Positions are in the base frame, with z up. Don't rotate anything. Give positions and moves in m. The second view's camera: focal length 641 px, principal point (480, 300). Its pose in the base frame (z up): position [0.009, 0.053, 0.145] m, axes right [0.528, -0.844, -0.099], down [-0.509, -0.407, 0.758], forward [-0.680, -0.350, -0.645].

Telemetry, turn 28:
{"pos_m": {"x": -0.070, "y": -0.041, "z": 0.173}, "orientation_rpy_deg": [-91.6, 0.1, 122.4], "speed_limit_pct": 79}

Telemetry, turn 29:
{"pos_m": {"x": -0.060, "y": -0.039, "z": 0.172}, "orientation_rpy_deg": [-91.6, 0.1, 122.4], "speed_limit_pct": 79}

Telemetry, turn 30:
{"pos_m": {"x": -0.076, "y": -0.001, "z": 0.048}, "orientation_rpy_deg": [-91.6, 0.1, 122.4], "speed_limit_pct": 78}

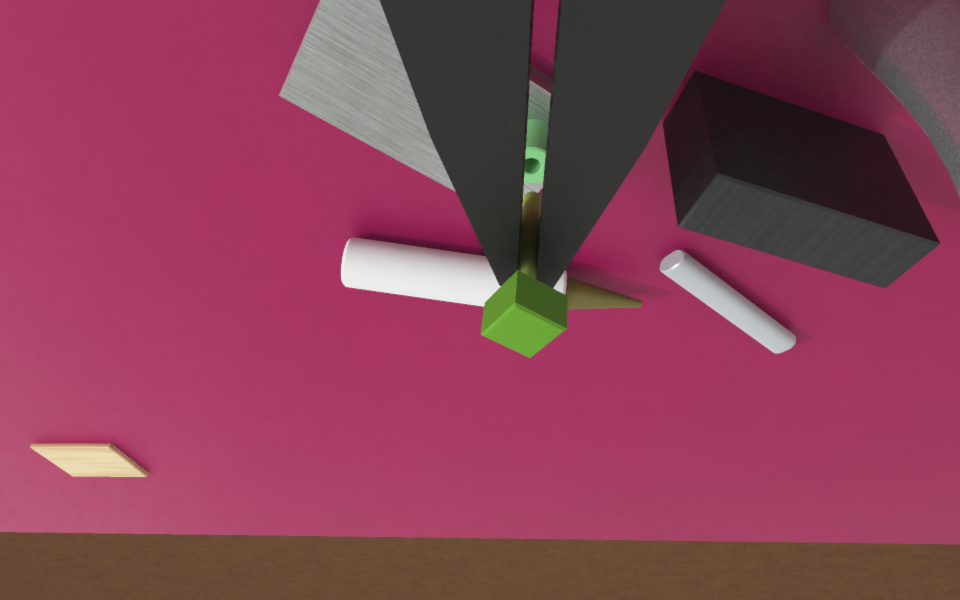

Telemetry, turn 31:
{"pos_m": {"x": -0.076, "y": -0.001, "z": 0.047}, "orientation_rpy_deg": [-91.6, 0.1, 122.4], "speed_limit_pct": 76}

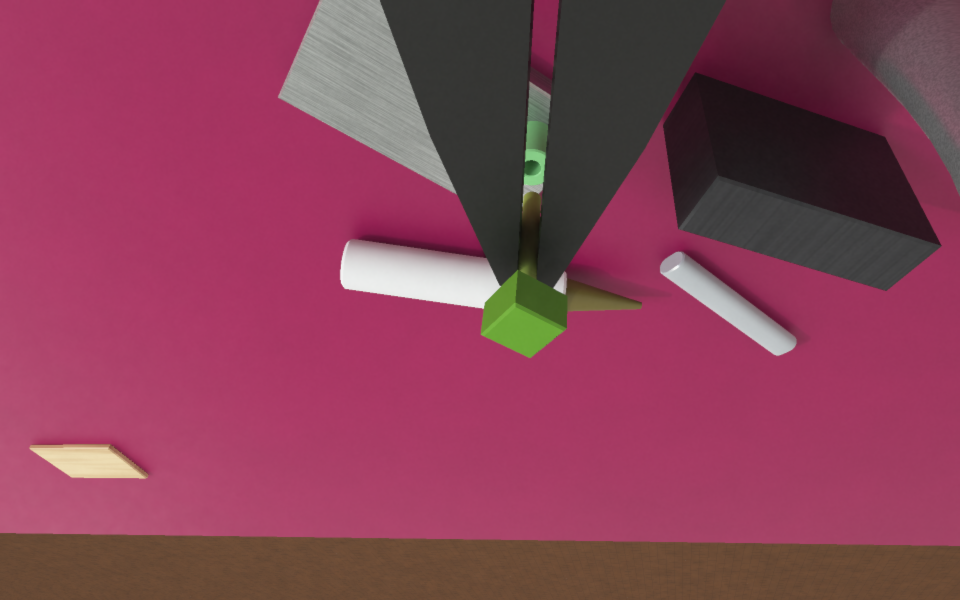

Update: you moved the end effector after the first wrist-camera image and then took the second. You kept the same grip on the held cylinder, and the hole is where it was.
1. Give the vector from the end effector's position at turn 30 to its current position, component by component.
{"x": 0.000, "y": 0.000, "z": -0.001}
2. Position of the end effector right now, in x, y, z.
{"x": -0.076, "y": -0.001, "z": 0.047}
